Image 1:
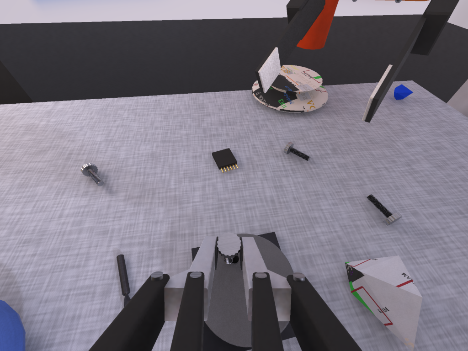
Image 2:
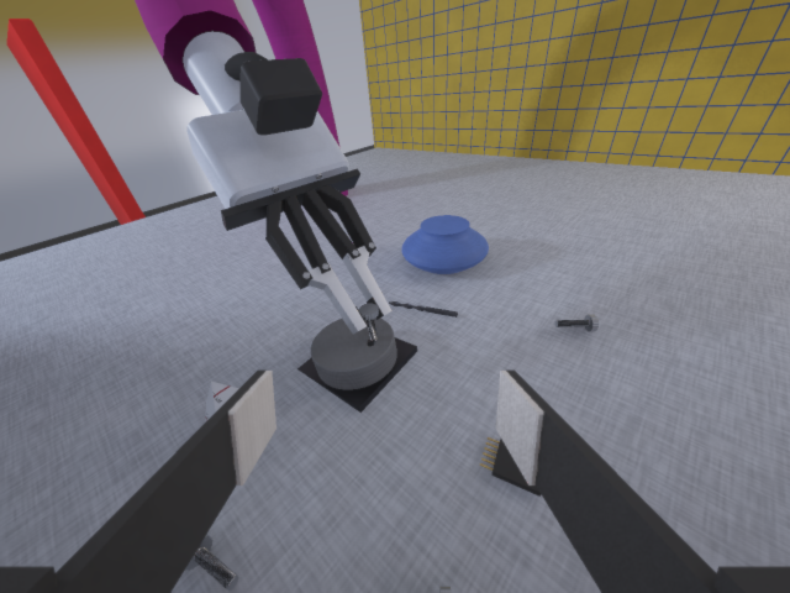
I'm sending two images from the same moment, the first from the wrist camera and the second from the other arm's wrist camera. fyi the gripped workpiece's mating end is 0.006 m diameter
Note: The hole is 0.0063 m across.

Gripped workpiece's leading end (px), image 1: [228, 259]
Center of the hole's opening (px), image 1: [234, 258]
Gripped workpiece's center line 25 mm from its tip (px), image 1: [229, 246]
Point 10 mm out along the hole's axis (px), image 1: [235, 254]
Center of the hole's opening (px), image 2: [370, 342]
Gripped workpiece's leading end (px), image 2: [374, 338]
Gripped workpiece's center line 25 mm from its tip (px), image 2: [369, 314]
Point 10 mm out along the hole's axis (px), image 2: [368, 332]
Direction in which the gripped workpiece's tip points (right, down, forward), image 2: [0.12, 0.79, 0.60]
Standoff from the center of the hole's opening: 0.3 mm
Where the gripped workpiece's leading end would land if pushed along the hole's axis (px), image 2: [374, 339]
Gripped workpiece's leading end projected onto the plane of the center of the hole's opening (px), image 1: [228, 260]
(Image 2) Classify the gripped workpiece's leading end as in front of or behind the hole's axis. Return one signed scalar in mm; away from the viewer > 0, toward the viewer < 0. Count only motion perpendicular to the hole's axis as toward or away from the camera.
3.0
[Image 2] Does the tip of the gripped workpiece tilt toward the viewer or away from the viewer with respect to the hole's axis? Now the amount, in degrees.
Away, 4°
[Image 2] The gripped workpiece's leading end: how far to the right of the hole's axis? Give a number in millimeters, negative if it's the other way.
3.2
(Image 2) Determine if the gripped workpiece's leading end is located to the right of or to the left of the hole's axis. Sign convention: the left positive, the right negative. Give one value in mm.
-3.2
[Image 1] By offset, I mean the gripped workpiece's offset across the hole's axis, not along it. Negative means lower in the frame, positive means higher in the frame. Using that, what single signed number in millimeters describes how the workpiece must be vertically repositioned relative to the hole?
+1.2 mm
